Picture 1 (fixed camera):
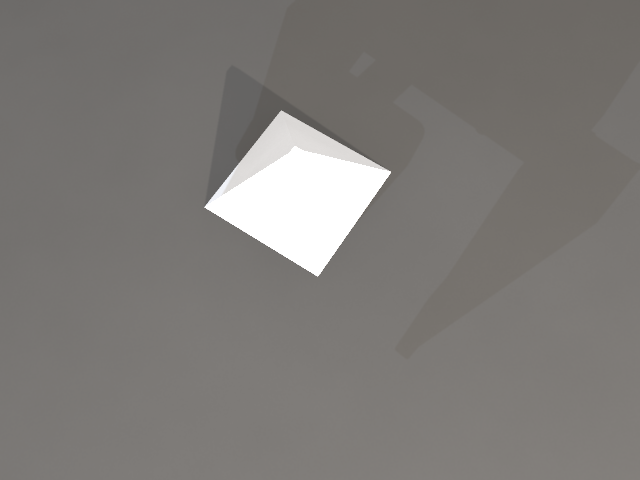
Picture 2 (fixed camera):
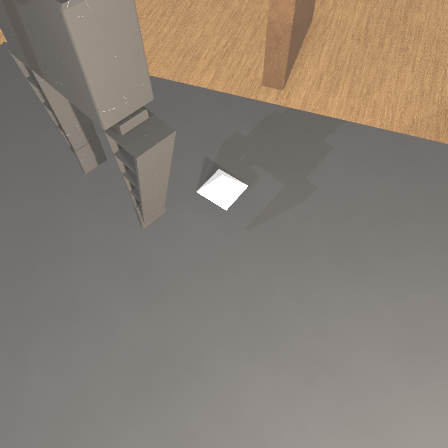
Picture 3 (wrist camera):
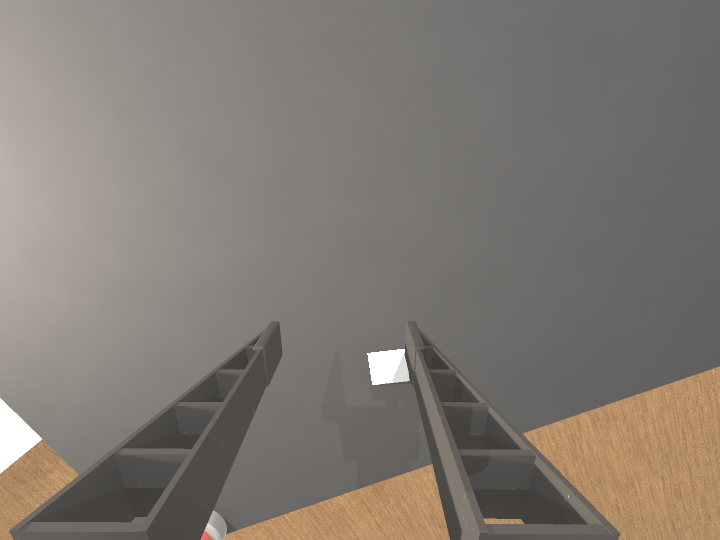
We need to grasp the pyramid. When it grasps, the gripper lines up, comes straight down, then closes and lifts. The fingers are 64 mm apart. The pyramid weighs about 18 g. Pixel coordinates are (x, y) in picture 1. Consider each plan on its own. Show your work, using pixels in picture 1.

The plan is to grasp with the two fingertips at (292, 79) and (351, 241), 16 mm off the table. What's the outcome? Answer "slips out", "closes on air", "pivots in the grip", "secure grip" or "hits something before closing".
Way in: clear.
The fingers overlap it by 10 mm from their tips.
They meet a corner or a slope.
That's too steep for friction to hold.
Answer: slips out

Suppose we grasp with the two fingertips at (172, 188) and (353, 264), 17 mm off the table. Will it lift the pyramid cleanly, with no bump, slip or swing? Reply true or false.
Way in: clear.
Between the pads: nothing. They close 5 mm to the side of it.
Answer: false
